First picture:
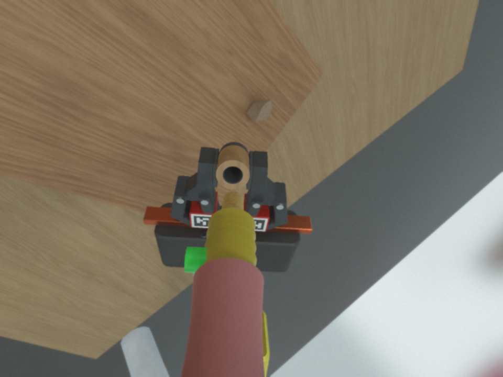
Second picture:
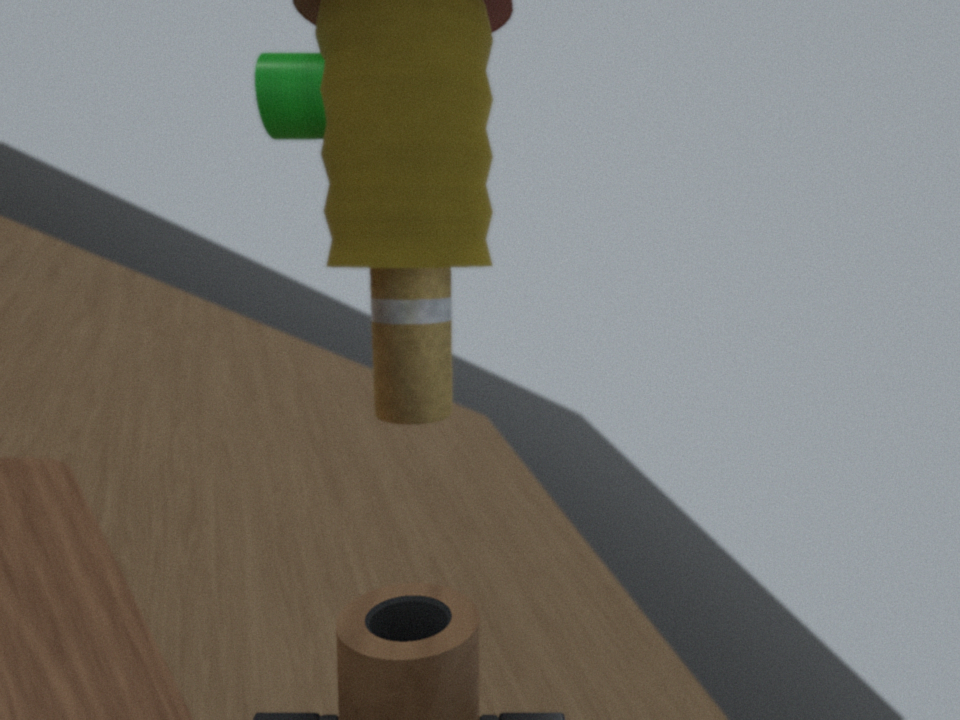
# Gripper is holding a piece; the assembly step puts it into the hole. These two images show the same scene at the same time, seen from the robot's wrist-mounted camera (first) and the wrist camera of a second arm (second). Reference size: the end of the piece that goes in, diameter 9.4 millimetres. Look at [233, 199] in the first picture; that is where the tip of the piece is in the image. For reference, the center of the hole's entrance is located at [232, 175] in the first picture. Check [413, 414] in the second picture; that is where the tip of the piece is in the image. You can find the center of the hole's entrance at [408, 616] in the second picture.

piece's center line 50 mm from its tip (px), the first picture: [227, 294]
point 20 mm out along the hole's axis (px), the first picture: [231, 196]
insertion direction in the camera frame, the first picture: [-0.02, -0.52, 0.85]
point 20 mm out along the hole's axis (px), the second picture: [406, 459]
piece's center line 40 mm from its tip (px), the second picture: [406, 62]
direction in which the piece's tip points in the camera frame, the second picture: [0.00, 0.98, 0.17]
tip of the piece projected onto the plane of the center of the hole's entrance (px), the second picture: [416, 610]
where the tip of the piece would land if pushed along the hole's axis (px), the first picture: [234, 172]
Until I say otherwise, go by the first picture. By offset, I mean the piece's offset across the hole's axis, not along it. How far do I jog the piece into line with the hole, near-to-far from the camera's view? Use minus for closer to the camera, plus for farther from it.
+1.5 mm
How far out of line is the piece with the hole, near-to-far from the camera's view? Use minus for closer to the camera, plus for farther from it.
-1.5 mm
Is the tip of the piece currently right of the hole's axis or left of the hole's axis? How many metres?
right, 0.0008 m
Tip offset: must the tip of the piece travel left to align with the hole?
yes
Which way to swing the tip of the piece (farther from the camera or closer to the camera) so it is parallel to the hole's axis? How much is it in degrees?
farther, 3.9°
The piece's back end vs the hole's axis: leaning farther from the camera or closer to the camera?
farther
